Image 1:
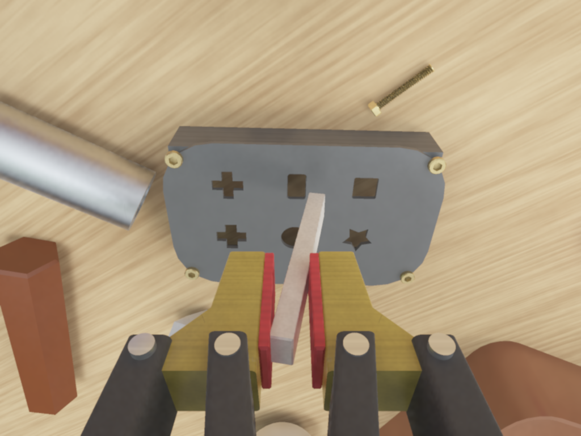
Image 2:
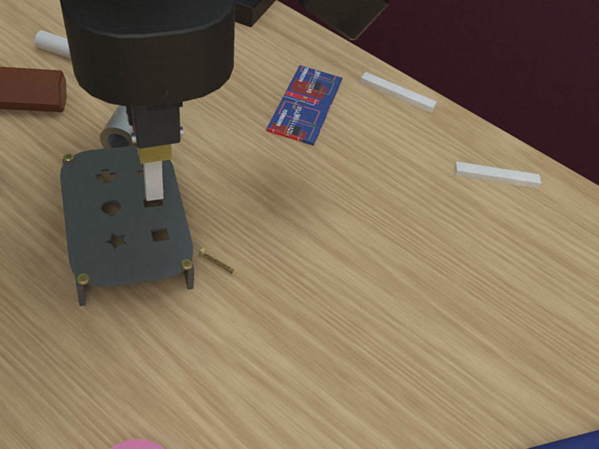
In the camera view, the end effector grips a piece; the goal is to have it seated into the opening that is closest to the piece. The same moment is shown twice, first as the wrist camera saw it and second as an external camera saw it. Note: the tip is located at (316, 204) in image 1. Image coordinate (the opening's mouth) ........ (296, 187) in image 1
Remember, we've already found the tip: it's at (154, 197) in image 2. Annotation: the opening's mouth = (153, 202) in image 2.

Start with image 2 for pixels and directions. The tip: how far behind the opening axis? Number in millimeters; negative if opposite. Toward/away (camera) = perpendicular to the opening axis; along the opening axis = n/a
-6.1

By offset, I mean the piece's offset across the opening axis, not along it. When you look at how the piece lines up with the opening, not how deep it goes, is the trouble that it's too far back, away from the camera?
No
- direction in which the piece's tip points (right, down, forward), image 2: [-0.09, 0.78, 0.62]
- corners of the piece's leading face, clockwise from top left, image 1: (309, 192), (325, 193), (324, 216), (308, 214)
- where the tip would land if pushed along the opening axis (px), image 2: (154, 210)
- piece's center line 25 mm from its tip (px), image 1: (304, 256)

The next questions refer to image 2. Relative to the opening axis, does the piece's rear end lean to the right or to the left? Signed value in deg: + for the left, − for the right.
1
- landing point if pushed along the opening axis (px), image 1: (315, 187)
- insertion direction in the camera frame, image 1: [0.00, -0.58, 0.82]
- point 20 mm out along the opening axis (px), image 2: (152, 174)

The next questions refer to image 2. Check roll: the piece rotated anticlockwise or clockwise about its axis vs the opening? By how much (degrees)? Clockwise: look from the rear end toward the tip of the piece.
1 deg anticlockwise

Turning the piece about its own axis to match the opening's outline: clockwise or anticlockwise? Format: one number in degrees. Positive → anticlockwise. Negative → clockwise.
-1

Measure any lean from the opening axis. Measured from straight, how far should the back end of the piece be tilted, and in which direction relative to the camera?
10°, toward the camera
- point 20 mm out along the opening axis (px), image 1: (297, 222)

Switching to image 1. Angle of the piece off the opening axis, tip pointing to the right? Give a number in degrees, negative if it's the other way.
10
